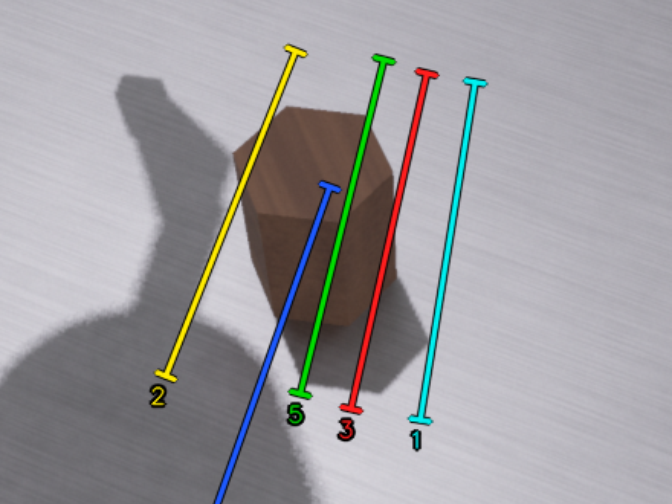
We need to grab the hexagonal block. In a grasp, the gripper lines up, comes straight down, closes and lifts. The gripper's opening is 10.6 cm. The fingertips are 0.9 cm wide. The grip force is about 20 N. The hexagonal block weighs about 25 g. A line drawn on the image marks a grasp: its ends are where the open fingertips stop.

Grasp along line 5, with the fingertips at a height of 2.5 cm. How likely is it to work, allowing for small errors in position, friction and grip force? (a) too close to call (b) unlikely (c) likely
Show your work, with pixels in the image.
Open fingertips: (300, 393) and (384, 59)
Way in: clear.
The fingers overlap it by 1.8 cm from their tips.
Width at the pads: 3.3 cm
Once gripped, the pads press on it head-on.
Weight: about 25 g
Center of mass: (318, 218), 0.7 cm horizontally from the middle of where it's gripped
The pads can hold that.
Answer: c
